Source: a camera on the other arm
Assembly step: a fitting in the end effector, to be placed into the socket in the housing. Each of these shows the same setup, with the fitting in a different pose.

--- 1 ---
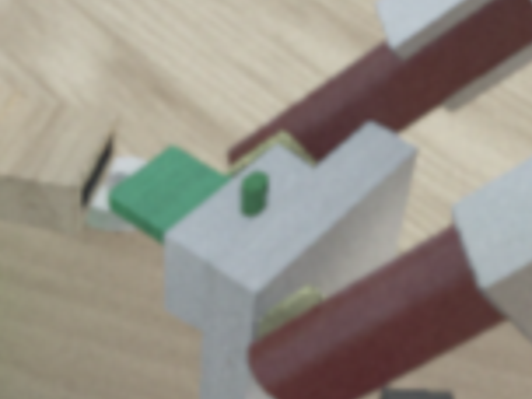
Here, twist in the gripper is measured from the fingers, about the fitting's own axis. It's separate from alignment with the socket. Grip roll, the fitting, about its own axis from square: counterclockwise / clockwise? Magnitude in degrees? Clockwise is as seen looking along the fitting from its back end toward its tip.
Counterclockwise, 12°

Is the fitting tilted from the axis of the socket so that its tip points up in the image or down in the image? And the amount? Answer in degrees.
Up, 20°
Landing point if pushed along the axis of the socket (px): (105, 169)
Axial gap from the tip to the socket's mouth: 9.2 mm

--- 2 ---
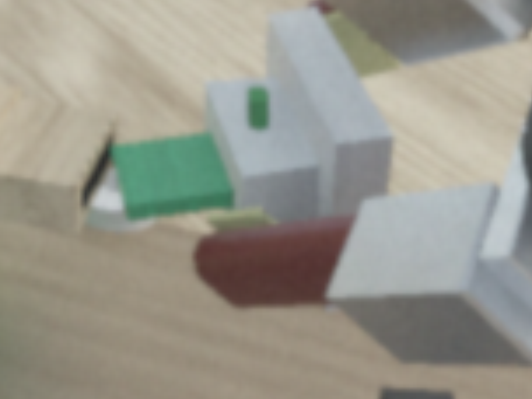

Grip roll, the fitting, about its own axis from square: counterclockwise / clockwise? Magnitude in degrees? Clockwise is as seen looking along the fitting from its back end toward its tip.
Clockwise, 23°

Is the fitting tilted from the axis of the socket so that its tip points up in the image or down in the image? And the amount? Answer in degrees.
Down, 17°
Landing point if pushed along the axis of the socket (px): (98, 179)
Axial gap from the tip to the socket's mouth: 5.3 mm

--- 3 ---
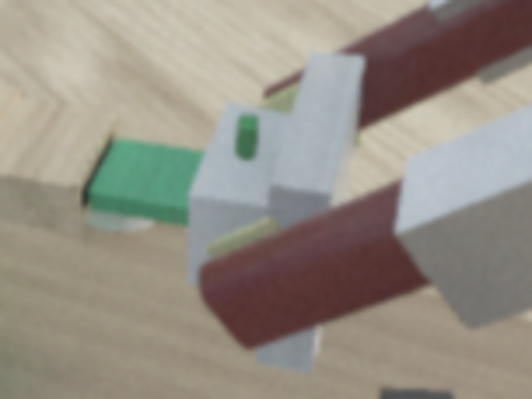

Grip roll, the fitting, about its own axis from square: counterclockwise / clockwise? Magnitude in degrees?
0°

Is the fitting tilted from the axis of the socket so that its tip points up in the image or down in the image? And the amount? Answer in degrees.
0°
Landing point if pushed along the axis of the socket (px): (98, 171)
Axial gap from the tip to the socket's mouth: 1.4 mm

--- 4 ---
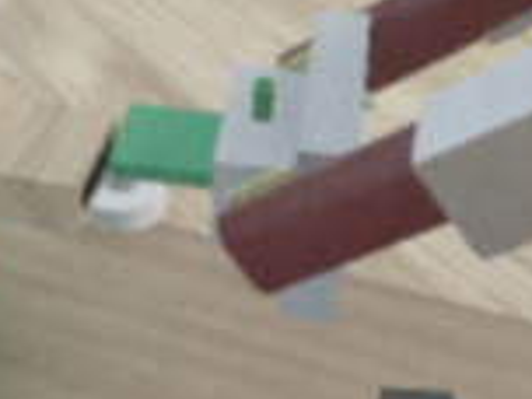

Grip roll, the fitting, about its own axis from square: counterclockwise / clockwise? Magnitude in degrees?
Counterclockwise, 6°

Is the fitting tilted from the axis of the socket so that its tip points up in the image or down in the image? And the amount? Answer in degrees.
Down, 2°
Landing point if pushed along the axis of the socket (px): (109, 137)
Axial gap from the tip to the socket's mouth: 2.6 mm

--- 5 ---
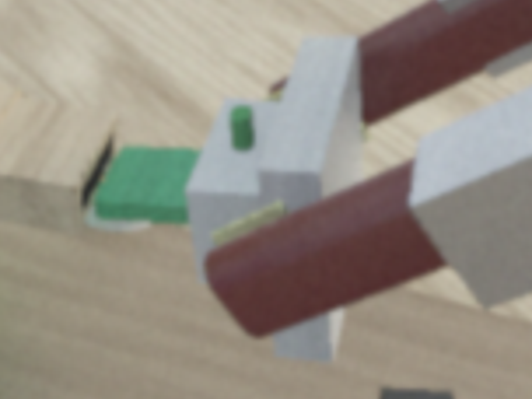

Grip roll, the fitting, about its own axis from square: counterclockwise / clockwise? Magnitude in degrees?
Counterclockwise, 3°

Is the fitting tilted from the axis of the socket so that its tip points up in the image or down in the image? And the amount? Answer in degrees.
Down, 6°
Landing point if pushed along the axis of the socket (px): (96, 179)
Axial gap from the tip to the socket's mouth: 3.1 mm

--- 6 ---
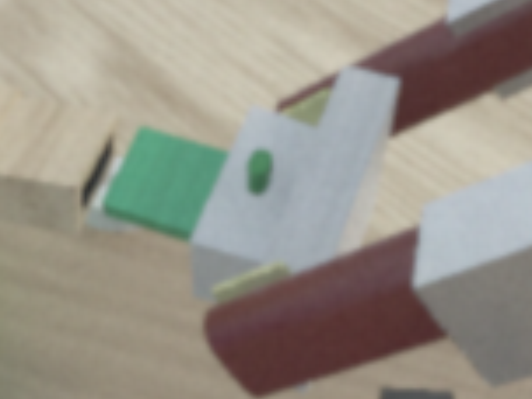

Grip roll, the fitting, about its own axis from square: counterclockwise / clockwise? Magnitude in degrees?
Counterclockwise, 21°

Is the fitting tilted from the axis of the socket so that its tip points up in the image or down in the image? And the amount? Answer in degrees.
Up, 8°
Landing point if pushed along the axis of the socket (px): (97, 165)
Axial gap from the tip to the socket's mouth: 6.1 mm

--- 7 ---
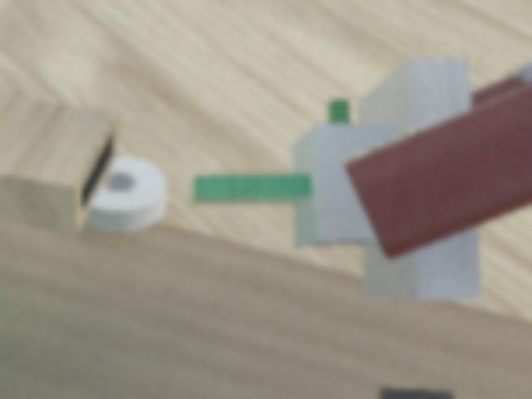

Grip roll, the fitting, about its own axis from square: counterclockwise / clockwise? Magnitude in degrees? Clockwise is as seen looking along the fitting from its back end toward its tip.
Clockwise, 9°

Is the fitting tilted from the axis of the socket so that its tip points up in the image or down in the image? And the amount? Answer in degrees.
Down, 10°
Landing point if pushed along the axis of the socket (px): (93, 174)
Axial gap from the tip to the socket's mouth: 25.1 mm

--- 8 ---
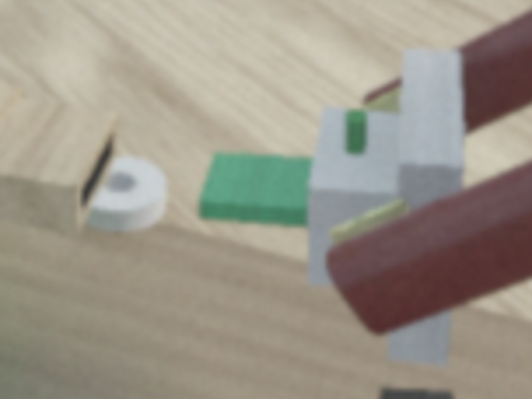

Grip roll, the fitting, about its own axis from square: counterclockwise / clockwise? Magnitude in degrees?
0°

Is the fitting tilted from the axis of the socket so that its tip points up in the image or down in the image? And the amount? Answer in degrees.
Down, 5°
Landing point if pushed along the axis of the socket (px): (105, 167)
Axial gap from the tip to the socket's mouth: 26.6 mm
